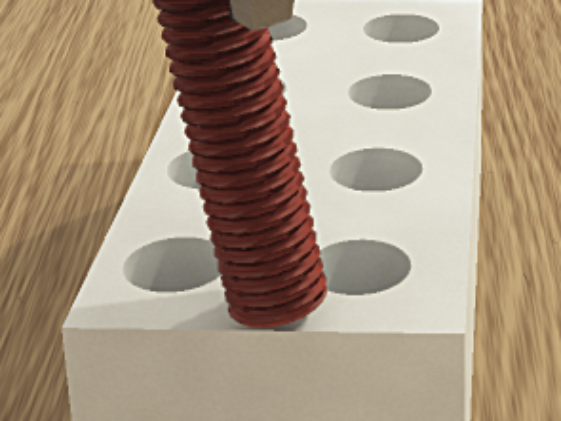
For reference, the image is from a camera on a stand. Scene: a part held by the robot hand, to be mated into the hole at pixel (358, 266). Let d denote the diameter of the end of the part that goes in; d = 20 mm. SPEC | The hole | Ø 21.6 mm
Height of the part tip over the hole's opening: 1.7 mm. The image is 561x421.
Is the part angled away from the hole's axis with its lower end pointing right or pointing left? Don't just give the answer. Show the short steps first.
Lower end at (279, 301)
50 mm back along its center line: (224, 67)
If it were straight, that would be at (267, 66)
The difference has a component of 44.2 px left
At about 5.51 px/mm, that's 44.2 / 5.51 = 8.0 mm
Its back end leans asin(8.0 / 50) = 9° that way, so its lower end points right
So: right
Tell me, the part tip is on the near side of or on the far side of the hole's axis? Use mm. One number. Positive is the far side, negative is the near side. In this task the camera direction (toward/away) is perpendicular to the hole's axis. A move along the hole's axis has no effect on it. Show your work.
Lower end at (279, 301), hole at (358, 266)
Gap along the axis ≈ 1.7 mm
Pushed straight in, it lands at (279, 309)
Its miss has a component of 38.0 px to the near side
Scale that way ≈ 2.7 px/mm
Offset = 38.0 / 2.7 = 14.1 mm
So: -14.1
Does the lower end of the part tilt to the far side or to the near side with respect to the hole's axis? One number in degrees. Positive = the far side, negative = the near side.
-3
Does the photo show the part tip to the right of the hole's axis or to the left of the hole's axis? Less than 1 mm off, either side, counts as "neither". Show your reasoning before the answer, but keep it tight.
Lower end at (279, 301), hole at (358, 266)
Gap along the axis ≈ 1.7 mm
Pushed straight in, it lands at (279, 309)
Its miss has a component of 80.7 px left
Scale that way ≈ 5.03 px/mm
Offset = 80.7 / 5.03 = 16.0 mm
So: left
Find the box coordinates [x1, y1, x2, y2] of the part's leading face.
[233, 277, 325, 327]
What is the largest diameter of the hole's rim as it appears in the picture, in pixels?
105
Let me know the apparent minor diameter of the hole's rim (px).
55
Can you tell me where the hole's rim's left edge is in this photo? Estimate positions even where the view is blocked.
(306, 269)
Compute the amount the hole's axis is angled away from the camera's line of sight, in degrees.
59
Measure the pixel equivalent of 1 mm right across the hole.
4.9
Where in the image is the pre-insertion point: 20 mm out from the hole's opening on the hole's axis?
(356, 179)
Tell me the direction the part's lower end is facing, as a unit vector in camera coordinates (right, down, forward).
[0.16, 0.93, 0.33]
